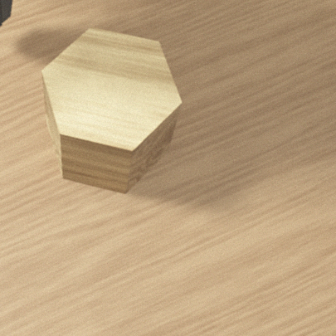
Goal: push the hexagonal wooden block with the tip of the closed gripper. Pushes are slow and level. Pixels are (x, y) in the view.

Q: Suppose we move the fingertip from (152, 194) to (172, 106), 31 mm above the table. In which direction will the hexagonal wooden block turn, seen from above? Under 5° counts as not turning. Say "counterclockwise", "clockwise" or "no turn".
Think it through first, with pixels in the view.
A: In the view, it goes mostly up.
The center of mass is at (108, 113). Projected to the push's height, it's at (109, 102).
The push's line passes right of the center of mass.
Pushing up, right of the center of mass, turns it counterclockwise.
Answer: counterclockwise
